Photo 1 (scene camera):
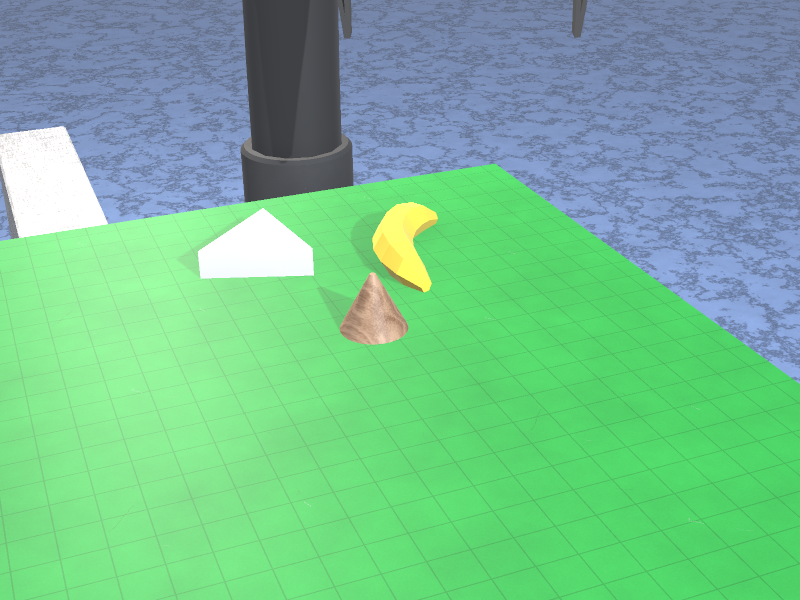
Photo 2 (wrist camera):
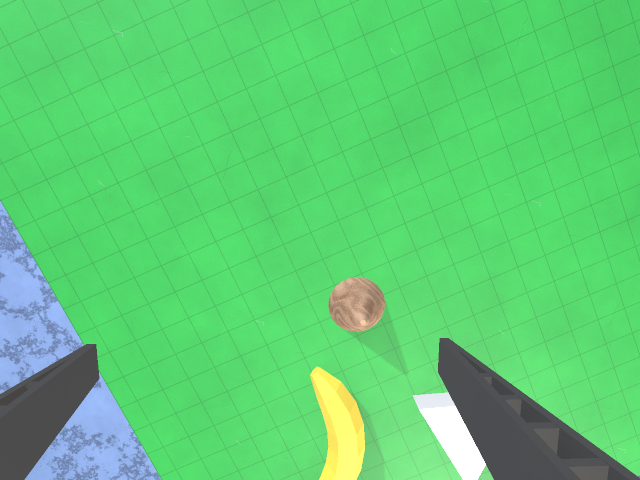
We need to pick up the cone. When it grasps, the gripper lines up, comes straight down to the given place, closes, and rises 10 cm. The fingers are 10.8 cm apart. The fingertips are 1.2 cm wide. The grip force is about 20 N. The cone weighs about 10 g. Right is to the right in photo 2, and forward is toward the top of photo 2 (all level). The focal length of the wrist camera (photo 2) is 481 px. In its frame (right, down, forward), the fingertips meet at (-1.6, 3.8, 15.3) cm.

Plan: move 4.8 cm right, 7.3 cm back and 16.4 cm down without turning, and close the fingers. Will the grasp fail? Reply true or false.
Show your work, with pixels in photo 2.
Open fingertips: (279, 355) and (436, 352)
Their height above the table: 2.3 cm
Way in: clear.
Between the pads: nothing. They close 1.3 cm to the side of it.
Answer: true

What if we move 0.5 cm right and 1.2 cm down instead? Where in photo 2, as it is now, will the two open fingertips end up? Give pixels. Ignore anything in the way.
(126, 345) and (442, 340)

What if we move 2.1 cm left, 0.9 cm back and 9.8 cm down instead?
(135, 295) and (344, 292)
